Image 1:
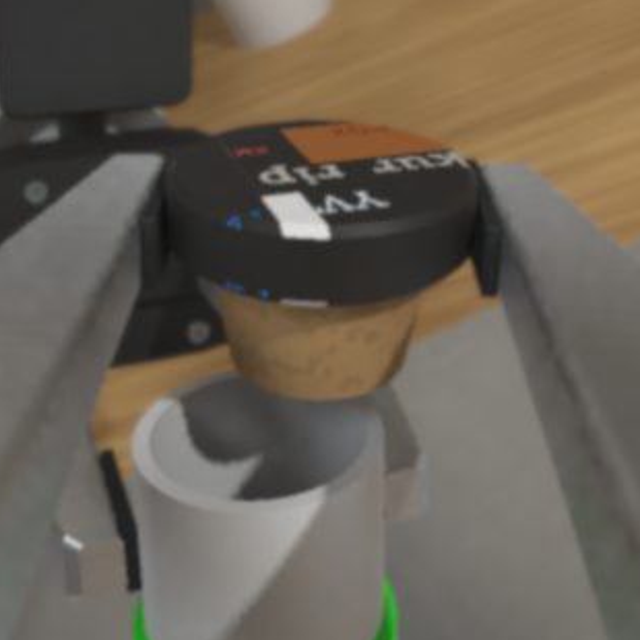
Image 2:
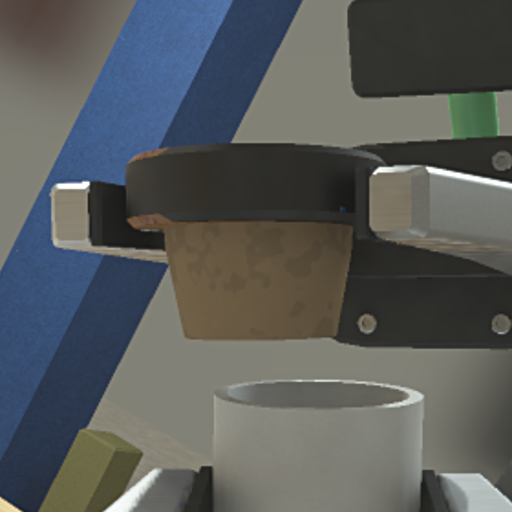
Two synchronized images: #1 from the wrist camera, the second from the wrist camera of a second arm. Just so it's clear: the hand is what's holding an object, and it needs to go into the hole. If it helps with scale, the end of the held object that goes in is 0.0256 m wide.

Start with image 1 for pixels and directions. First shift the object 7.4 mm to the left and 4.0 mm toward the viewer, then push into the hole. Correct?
No. Swing the object's back end 2° to the left, pivoting on its leading end. Then make that move, and guide it straight in.
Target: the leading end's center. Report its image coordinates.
(317, 350)
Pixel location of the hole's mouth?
(258, 431)
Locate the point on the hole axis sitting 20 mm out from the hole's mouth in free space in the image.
(253, 278)
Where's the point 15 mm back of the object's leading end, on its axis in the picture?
(320, 237)
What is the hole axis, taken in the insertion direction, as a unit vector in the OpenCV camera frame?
[0.02, 0.97, 0.26]
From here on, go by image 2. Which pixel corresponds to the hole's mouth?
(318, 393)
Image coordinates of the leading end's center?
(260, 336)
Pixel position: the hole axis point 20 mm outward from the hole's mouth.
(321, 252)
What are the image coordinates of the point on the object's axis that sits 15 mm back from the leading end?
(259, 227)
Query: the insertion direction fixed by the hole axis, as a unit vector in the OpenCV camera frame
[-0.02, 0.99, 0.12]
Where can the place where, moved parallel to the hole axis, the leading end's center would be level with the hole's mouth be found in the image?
(260, 394)
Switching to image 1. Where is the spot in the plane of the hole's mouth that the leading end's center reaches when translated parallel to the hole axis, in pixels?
(318, 410)
